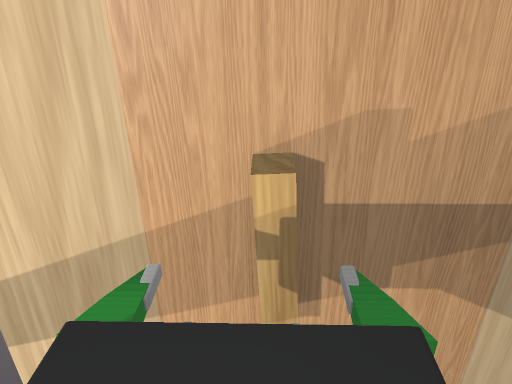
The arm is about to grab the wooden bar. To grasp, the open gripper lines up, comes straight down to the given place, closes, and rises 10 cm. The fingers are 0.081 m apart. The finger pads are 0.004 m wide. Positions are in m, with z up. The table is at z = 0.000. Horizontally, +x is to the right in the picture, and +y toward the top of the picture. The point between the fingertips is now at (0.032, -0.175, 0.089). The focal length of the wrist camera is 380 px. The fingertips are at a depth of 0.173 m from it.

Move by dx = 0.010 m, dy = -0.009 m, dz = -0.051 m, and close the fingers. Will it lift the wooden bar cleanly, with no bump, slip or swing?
No.

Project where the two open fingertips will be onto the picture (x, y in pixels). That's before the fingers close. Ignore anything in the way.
(202, 226) and (341, 227)

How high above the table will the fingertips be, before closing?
0.038 m

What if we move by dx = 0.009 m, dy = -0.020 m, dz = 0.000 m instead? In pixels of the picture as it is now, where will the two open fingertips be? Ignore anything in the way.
(185, 303) and (354, 305)

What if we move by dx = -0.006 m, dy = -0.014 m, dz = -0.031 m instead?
(168, 252) and (317, 253)

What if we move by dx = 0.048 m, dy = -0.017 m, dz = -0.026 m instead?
(267, 265) and (420, 267)

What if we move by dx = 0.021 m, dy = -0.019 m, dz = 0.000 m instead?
(208, 302) and (379, 304)

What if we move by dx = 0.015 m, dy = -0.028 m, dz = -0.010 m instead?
(202, 300) and (360, 302)

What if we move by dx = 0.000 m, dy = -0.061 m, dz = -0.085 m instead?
(200, 261) and (312, 262)

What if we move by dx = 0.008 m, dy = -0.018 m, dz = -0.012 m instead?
(188, 281) and (349, 283)

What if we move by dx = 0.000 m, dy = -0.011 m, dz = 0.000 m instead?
(165, 287) and (338, 289)
